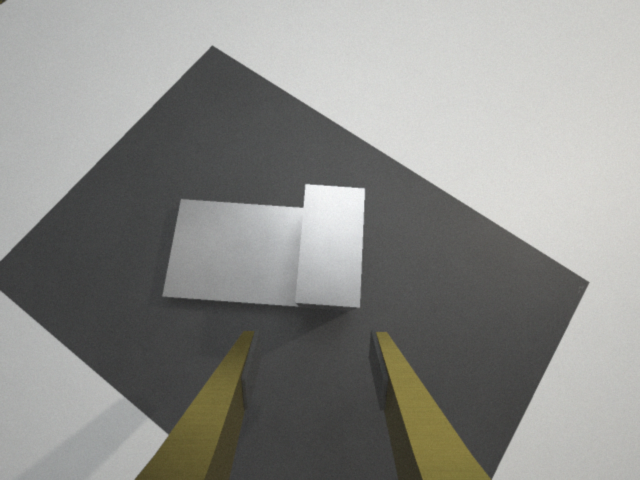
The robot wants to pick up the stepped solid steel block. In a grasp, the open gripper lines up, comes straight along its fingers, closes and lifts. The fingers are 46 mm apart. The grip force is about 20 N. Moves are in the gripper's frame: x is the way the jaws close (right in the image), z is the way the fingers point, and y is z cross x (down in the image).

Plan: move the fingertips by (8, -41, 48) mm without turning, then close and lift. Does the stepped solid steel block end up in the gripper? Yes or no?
Yes

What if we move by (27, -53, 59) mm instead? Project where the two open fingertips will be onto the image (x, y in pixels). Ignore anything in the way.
(324, 190) and (410, 191)

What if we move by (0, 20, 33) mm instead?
(272, 333) and (357, 333)

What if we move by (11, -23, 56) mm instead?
(294, 245) and (376, 246)

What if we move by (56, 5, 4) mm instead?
(389, 348) and (492, 349)

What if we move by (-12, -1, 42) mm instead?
(250, 291) and (335, 291)

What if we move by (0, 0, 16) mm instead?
(266, 320) and (364, 321)
